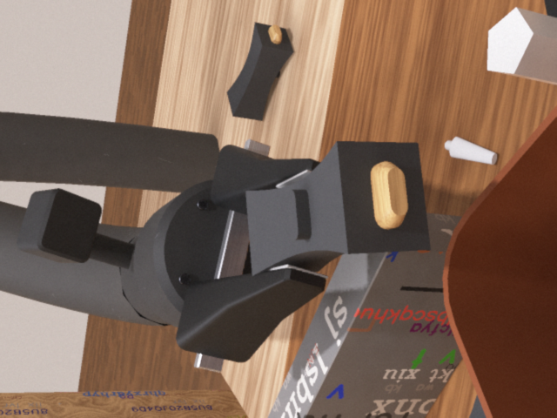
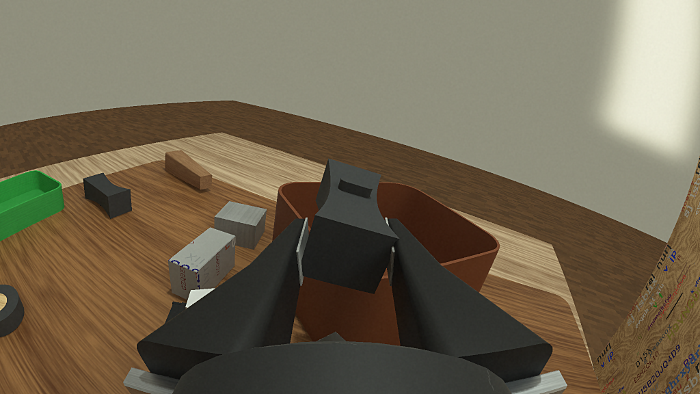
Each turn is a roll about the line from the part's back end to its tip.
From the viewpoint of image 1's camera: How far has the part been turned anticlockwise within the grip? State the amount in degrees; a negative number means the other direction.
+18
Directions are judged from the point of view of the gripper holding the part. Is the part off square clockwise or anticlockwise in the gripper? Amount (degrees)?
18° clockwise
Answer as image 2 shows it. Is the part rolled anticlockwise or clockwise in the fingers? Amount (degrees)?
18° clockwise
